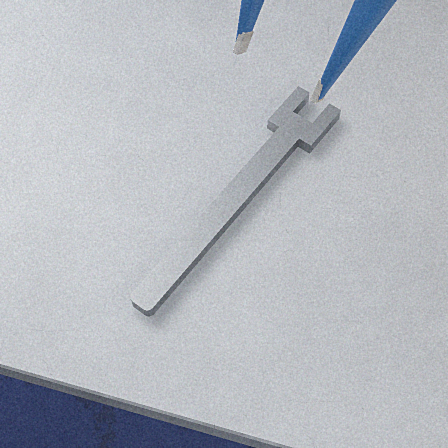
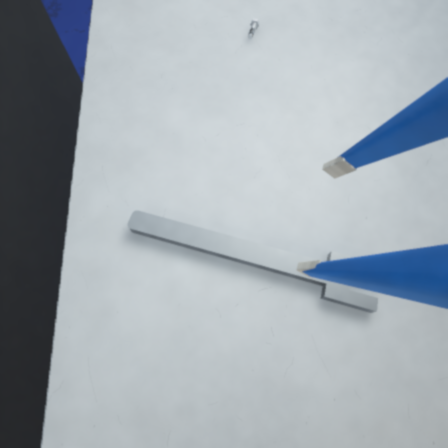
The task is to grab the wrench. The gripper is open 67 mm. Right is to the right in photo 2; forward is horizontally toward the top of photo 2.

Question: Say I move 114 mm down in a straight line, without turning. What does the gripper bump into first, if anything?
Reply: Nothing
